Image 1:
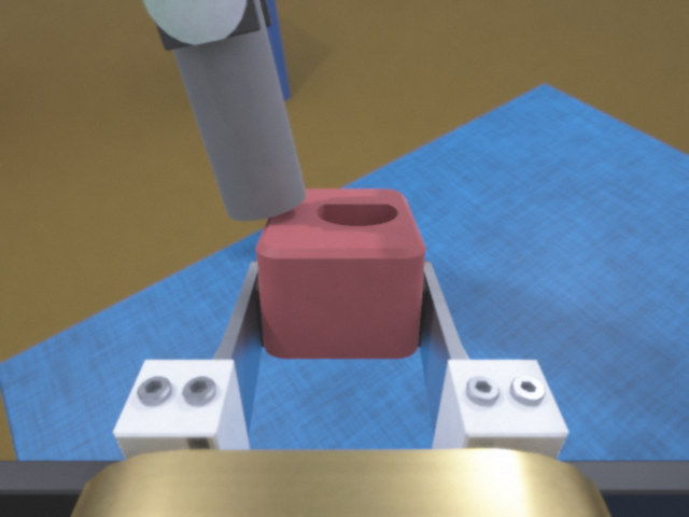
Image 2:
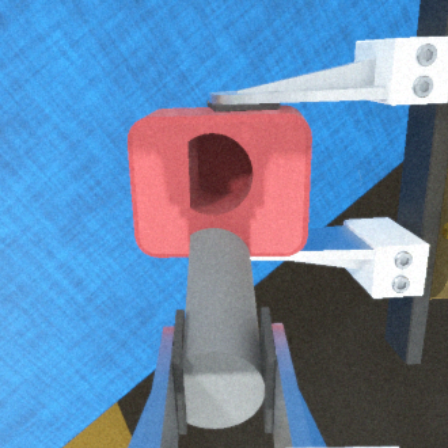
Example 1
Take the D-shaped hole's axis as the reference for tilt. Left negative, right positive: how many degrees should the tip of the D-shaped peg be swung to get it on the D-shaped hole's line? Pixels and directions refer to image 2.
4°
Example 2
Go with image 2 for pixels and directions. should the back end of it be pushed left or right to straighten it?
left
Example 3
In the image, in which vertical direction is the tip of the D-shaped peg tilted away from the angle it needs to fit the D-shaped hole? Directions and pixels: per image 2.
Up
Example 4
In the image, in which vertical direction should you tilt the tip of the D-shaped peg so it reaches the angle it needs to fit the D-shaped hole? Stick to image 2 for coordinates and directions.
Down
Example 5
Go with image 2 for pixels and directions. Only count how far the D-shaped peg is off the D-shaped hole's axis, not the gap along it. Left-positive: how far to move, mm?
0.6 mm
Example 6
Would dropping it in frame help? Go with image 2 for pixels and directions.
No
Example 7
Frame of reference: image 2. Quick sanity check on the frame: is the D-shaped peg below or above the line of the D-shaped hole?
Below
